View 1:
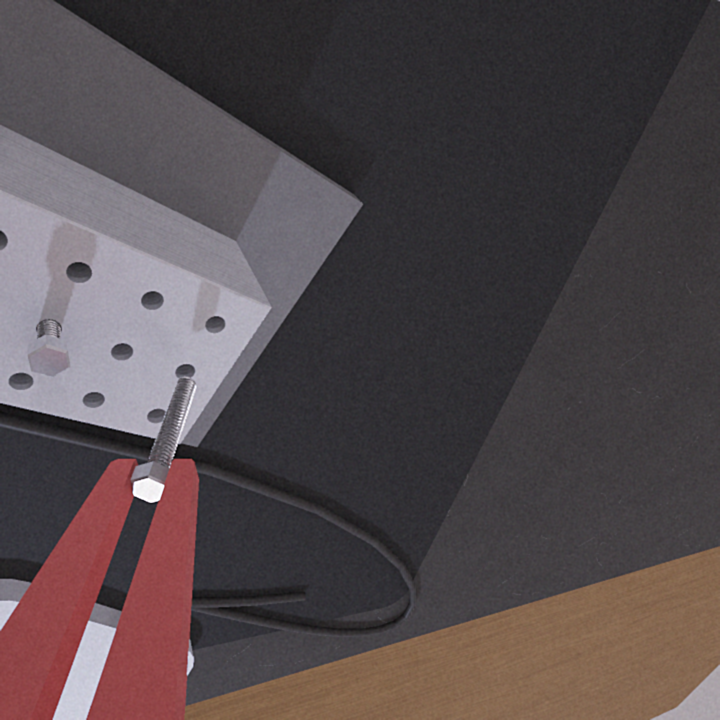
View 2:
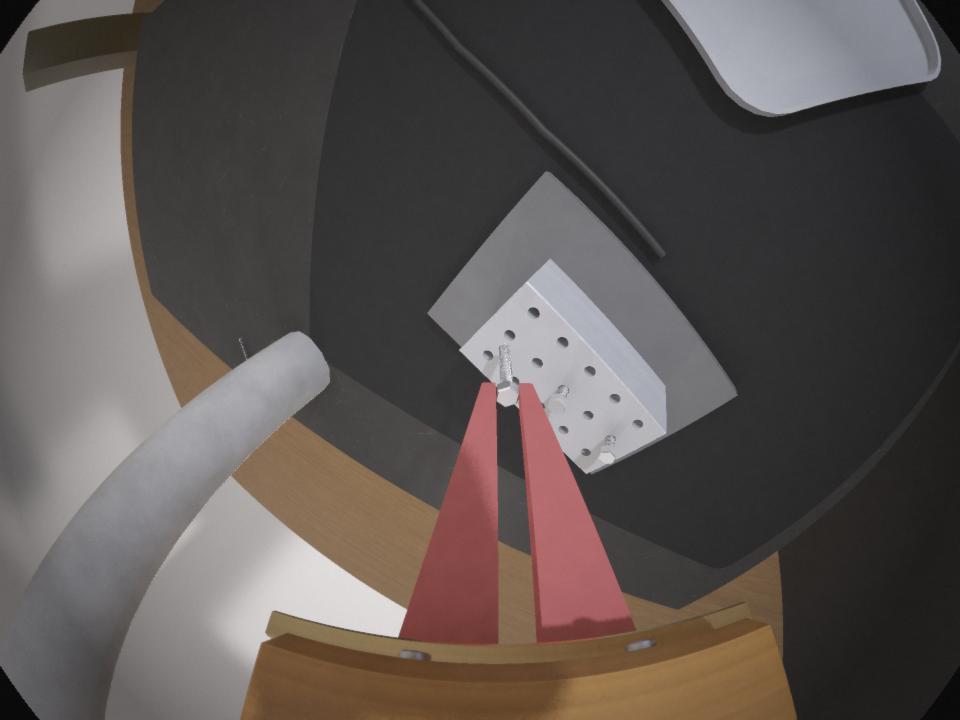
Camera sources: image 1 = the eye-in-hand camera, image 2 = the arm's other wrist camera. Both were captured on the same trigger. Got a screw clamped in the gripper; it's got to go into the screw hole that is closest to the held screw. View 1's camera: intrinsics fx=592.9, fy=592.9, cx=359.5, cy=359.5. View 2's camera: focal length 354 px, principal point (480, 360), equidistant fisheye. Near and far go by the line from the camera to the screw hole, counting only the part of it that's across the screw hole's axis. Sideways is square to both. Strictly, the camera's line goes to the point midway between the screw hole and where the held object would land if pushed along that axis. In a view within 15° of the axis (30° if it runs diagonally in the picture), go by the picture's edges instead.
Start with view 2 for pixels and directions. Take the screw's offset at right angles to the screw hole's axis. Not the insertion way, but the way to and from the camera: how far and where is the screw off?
1.7 mm too far from the camera

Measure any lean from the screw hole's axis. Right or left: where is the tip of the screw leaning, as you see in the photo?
left

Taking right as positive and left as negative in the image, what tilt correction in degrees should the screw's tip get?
19.2°

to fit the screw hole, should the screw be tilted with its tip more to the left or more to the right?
right

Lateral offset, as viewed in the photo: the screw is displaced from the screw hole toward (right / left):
Right

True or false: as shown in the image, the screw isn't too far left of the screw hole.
True

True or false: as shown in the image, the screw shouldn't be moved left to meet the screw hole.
False
